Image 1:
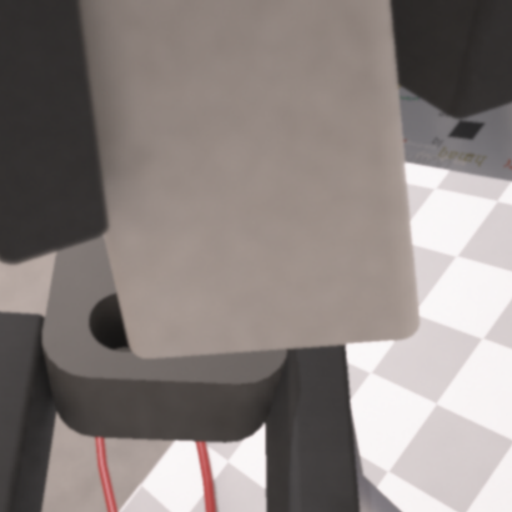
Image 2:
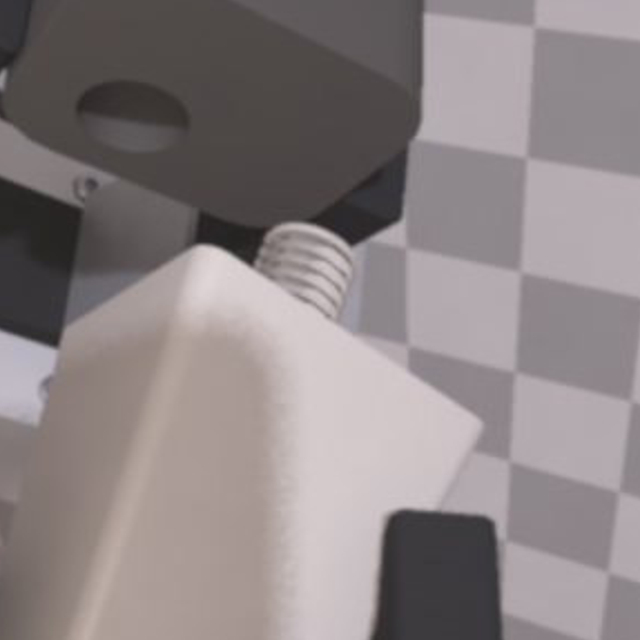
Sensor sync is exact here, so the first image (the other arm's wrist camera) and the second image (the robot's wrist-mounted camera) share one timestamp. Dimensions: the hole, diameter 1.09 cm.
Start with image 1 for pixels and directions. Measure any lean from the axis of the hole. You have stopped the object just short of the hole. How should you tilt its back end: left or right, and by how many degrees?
Right, 13°

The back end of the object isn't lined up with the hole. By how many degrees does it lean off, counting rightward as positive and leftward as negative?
-13°

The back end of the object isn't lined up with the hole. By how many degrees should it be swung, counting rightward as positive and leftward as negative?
+13°

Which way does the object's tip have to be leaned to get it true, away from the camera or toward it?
Toward

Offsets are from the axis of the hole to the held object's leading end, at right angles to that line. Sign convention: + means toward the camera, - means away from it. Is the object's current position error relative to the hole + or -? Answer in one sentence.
The error is -.

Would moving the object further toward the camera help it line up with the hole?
Yes

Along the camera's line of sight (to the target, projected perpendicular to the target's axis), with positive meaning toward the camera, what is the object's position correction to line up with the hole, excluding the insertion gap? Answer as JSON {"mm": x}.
{"mm": 2.7}

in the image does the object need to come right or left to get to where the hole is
left

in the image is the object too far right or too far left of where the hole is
too far right
